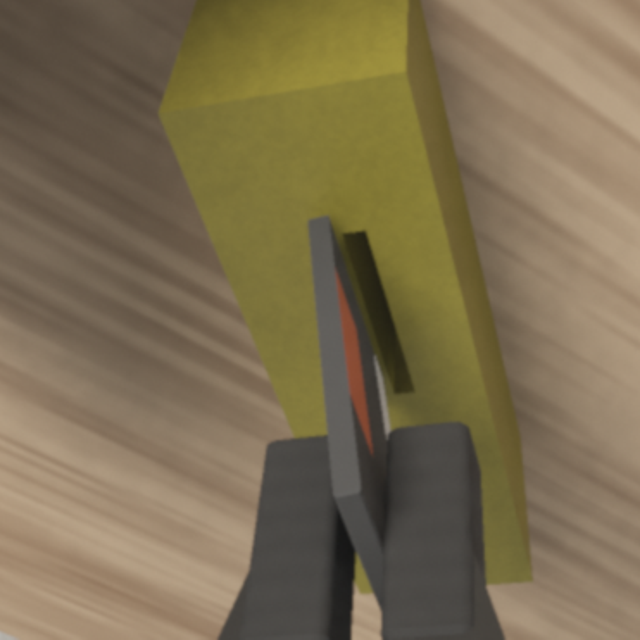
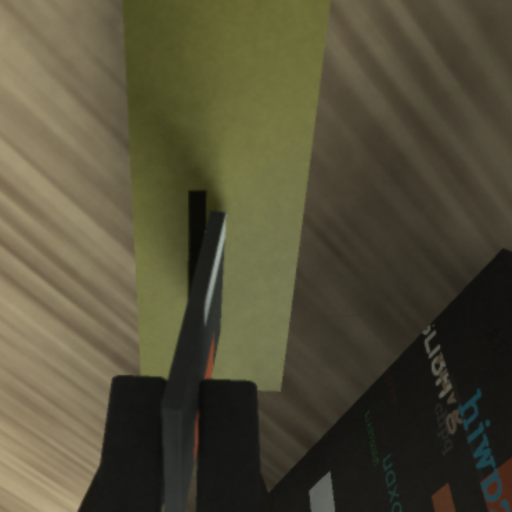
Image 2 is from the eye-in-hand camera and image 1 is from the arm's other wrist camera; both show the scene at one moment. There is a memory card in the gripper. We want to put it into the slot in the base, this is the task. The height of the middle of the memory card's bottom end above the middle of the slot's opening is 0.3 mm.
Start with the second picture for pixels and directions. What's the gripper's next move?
Swing the memory card's back end 9° to the right, pivoting on its leading end. Shift the memory card 2.9 mm to the left and 3.0 mm toward the viewer. Then guide it straight in.
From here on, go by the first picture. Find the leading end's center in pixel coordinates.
[347, 302]
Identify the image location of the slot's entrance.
[380, 317]
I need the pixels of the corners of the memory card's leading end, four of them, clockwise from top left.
[307, 218], [328, 213], [382, 377], [363, 381]
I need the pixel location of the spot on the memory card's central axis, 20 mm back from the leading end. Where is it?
[367, 460]
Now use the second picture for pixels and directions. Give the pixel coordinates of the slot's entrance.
[196, 257]
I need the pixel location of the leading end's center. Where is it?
[216, 274]
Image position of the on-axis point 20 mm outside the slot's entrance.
[192, 370]
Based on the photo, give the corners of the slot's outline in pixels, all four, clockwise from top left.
[188, 190], [206, 190], [203, 316], [187, 315]
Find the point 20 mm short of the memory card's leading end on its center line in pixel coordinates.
[191, 386]
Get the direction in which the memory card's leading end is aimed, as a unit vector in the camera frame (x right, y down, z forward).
[0.22, -0.59, 0.78]
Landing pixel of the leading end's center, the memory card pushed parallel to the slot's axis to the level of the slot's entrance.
[216, 273]
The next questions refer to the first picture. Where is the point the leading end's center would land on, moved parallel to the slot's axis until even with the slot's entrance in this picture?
[347, 300]
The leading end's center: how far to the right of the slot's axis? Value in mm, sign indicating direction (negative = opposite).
-3.6
